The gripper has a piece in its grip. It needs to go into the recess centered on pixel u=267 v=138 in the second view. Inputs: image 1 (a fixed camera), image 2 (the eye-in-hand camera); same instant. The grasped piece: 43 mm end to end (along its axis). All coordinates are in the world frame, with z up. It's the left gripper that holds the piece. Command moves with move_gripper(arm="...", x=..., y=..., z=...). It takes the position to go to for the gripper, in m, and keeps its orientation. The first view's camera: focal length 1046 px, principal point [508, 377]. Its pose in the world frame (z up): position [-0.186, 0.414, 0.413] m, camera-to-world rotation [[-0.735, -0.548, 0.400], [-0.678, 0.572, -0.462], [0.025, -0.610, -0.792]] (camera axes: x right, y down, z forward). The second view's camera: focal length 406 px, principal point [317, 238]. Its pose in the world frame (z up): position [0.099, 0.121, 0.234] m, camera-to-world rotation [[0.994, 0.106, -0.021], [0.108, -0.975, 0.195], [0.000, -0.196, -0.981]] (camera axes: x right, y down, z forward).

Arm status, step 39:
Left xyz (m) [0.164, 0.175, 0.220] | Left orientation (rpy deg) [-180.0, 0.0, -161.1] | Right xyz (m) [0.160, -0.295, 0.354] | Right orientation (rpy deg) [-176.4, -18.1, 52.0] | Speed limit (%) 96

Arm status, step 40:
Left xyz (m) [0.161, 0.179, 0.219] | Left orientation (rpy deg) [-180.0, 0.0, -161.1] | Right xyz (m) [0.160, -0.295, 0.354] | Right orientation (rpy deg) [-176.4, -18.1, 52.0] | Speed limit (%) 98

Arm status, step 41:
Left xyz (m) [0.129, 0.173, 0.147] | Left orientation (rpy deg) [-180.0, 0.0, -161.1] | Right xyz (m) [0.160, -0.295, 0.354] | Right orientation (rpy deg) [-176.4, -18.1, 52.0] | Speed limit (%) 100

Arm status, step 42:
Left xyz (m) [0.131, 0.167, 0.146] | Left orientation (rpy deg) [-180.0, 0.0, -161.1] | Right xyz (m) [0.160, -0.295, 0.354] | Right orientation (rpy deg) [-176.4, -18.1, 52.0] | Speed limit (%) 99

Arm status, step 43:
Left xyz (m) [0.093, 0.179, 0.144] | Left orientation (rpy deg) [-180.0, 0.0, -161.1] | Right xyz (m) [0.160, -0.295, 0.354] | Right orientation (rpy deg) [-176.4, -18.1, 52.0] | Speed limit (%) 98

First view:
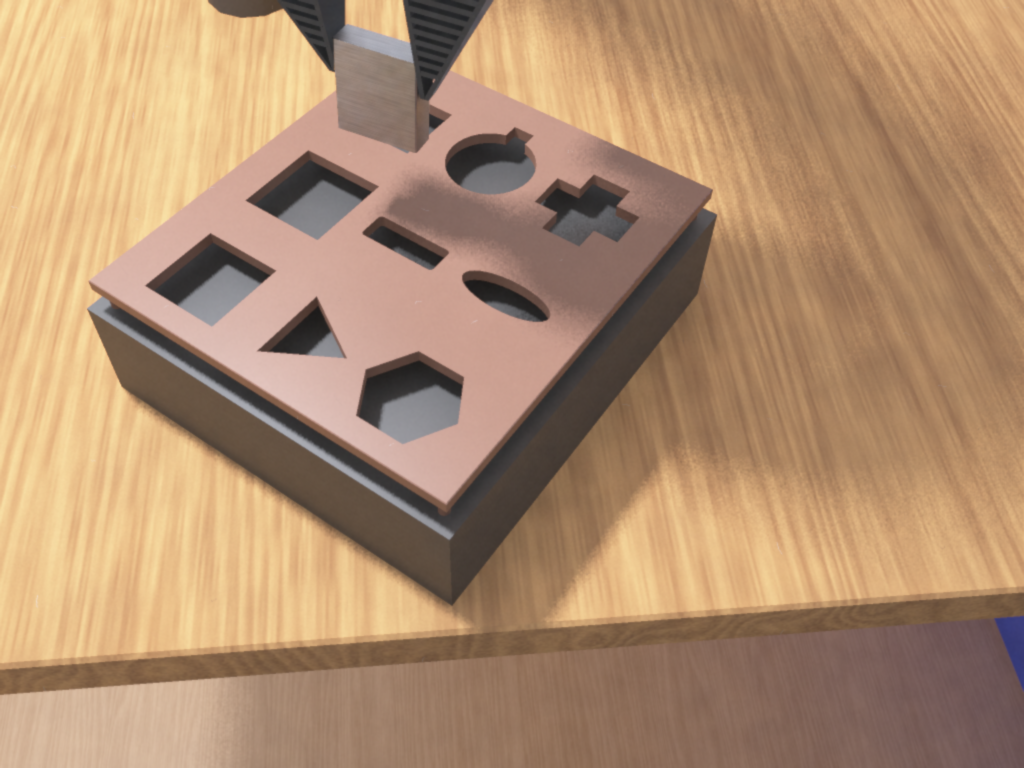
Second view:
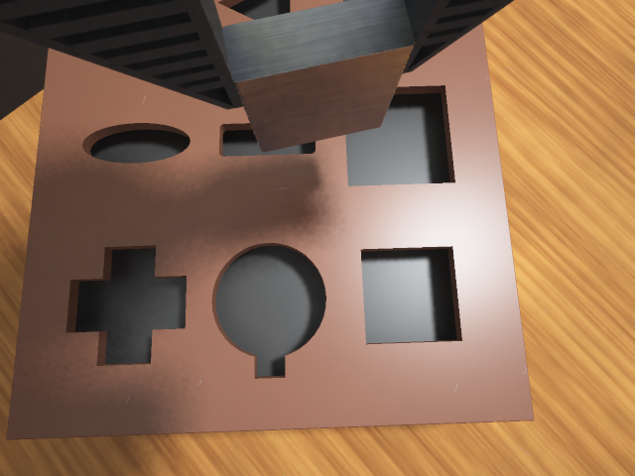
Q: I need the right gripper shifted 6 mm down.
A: move_gripper(arm="right", x=0.160, y=-0.295, z=0.348)

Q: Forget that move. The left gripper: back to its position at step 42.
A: move_gripper(arm="left", x=0.131, y=0.167, z=0.146)

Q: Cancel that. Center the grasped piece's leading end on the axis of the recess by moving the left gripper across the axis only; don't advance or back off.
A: move_gripper(arm="left", x=0.071, y=0.191, z=0.144)
